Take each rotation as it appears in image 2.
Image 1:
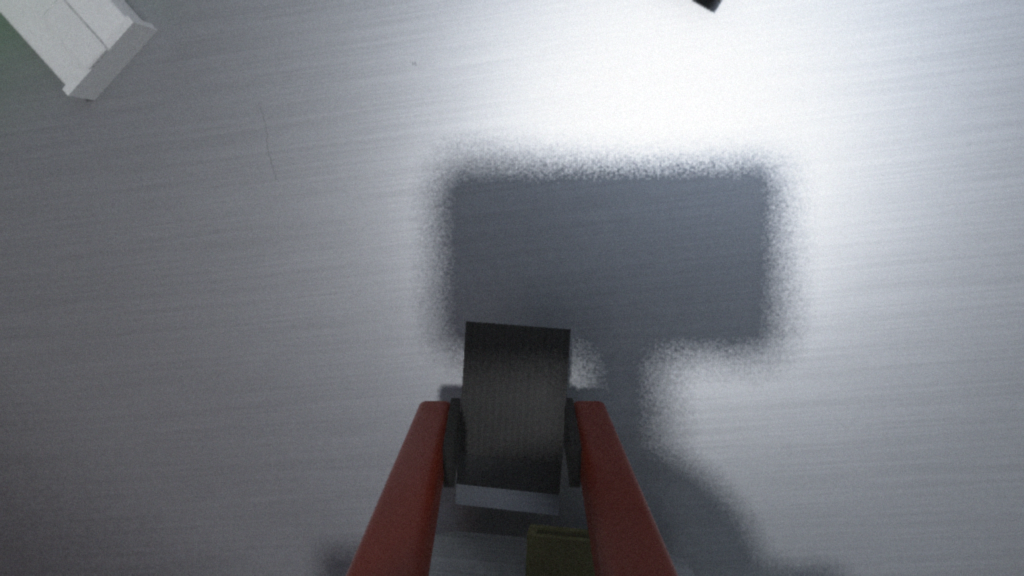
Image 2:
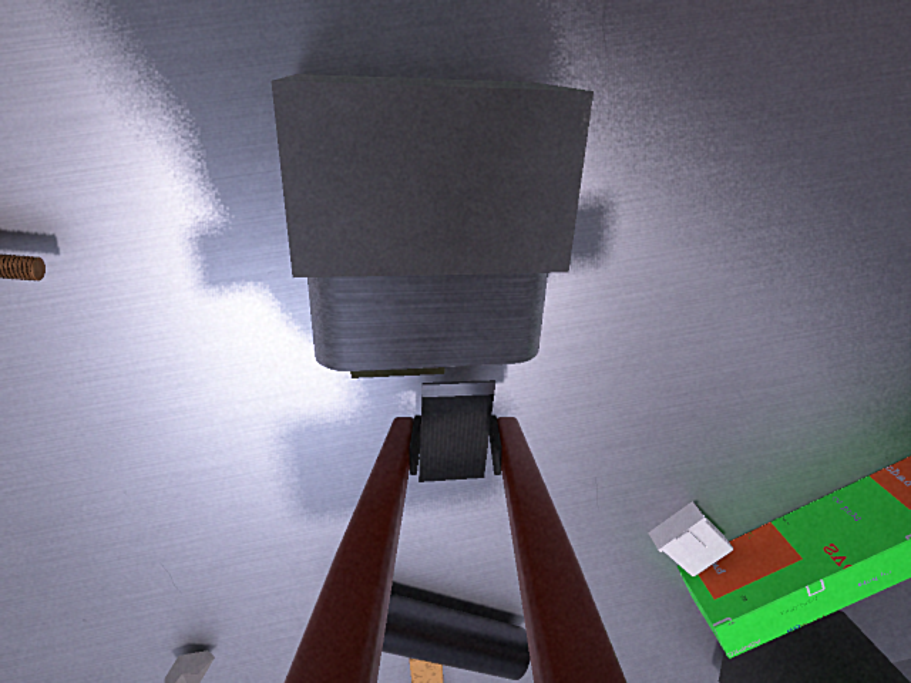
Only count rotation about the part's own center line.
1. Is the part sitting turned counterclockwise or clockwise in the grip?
Counterclockwise
